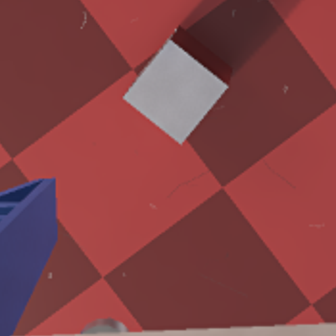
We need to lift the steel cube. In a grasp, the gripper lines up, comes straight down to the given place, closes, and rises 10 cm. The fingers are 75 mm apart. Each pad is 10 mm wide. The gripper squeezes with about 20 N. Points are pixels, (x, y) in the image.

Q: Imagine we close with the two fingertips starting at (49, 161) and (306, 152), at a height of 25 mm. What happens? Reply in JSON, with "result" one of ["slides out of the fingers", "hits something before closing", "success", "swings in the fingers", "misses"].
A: {"result": "misses"}
